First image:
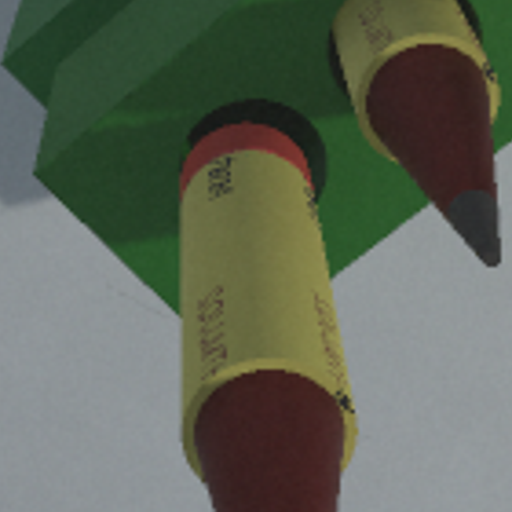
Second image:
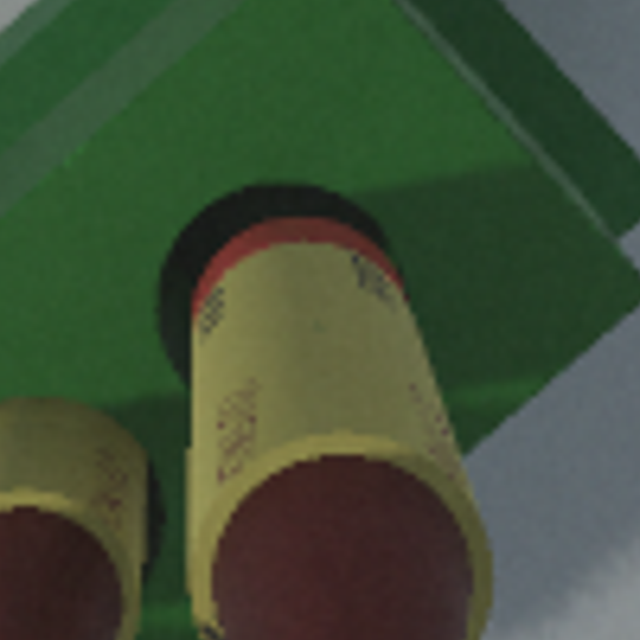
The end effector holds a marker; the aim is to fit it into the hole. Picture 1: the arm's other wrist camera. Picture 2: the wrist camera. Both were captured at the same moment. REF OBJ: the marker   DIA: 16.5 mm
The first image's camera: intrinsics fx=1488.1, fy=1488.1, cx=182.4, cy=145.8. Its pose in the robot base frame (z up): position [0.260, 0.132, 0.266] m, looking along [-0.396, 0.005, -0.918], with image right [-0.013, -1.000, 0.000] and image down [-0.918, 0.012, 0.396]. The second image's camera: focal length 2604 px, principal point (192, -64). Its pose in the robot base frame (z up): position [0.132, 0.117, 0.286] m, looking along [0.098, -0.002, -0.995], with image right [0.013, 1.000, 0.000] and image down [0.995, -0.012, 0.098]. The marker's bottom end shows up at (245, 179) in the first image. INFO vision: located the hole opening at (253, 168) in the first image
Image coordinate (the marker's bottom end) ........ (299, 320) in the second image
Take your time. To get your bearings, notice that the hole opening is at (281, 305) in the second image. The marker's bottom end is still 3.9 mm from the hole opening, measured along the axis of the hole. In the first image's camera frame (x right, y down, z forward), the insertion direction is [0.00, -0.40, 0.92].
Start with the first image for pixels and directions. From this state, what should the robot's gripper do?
Shift the marker 1.2 mm right. Then push it straight in.
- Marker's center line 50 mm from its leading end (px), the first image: (265, 391)
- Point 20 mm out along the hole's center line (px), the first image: (260, 237)
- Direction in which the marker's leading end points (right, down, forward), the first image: [0.00, -0.39, 0.92]
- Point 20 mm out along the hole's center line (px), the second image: (291, 374)
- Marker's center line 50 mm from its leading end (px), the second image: (334, 537)
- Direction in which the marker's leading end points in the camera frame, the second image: [0.00, -0.10, 1.00]
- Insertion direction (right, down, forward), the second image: [0.00, -0.10, 1.00]
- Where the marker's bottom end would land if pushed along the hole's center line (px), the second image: (297, 308)
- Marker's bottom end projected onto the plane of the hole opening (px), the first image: (244, 167)
